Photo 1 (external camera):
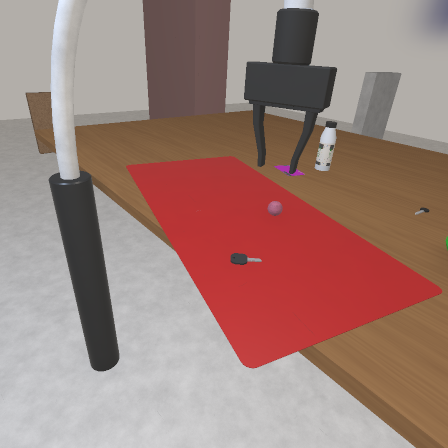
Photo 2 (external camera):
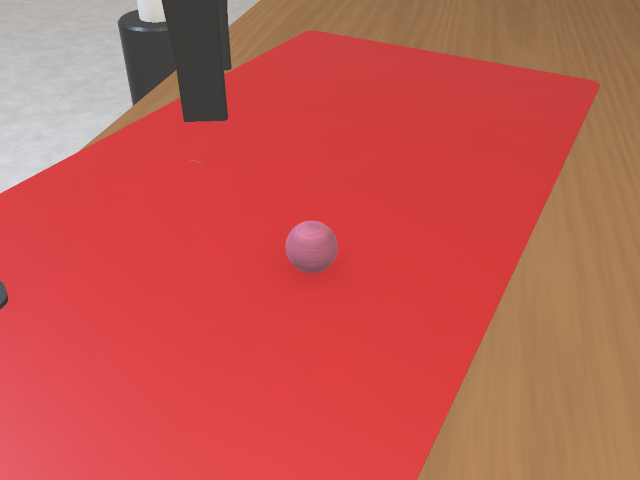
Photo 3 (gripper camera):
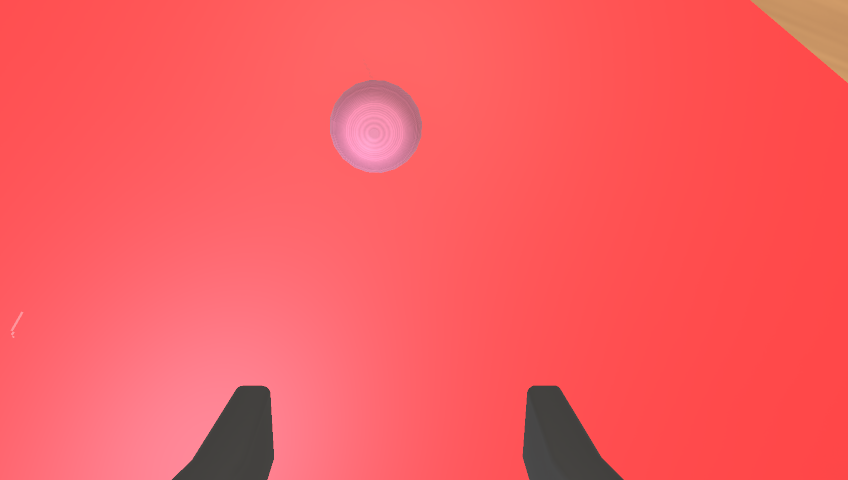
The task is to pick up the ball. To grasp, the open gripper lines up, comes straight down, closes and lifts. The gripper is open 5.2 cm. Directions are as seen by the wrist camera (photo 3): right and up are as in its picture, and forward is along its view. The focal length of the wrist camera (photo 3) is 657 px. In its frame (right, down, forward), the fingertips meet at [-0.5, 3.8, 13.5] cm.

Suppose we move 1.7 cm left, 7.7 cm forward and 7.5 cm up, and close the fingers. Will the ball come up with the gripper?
Yes.

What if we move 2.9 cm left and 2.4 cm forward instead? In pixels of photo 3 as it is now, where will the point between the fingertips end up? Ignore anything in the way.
[285, 397]

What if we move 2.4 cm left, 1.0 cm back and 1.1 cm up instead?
[271, 381]

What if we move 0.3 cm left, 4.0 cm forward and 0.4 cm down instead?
[393, 398]

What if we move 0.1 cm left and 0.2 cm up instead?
[393, 415]

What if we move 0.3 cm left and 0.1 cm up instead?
[383, 419]

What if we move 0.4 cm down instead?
[399, 444]

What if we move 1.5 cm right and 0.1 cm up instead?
[472, 419]
